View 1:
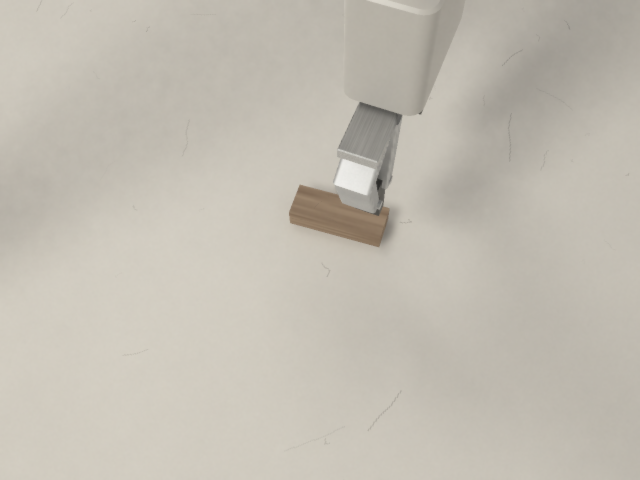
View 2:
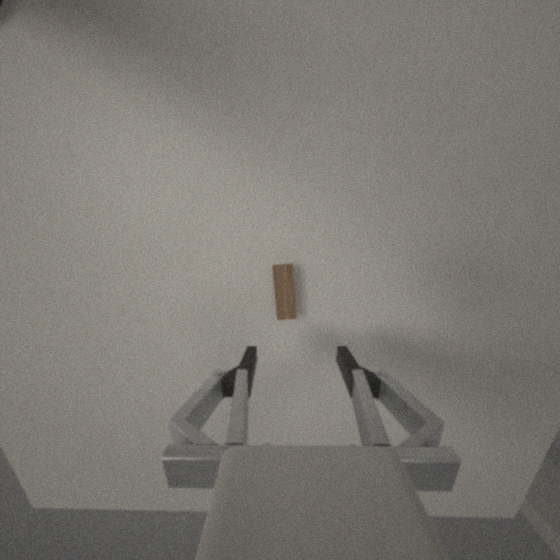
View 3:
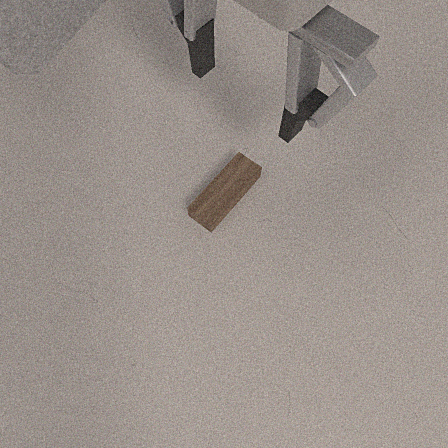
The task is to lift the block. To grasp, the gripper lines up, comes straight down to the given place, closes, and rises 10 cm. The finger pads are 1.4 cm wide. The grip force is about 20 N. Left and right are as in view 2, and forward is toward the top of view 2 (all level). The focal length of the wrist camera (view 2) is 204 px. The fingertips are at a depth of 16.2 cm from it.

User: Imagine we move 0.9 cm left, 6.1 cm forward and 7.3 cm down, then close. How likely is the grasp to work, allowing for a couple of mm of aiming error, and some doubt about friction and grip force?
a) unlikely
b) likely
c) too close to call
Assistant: c

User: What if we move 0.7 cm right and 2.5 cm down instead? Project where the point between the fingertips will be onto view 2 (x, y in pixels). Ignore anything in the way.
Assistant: (302, 336)

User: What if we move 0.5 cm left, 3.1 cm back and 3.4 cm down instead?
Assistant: (288, 358)

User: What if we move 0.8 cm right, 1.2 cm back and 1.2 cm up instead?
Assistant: (307, 377)

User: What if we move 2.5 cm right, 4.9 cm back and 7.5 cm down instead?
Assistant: (312, 349)
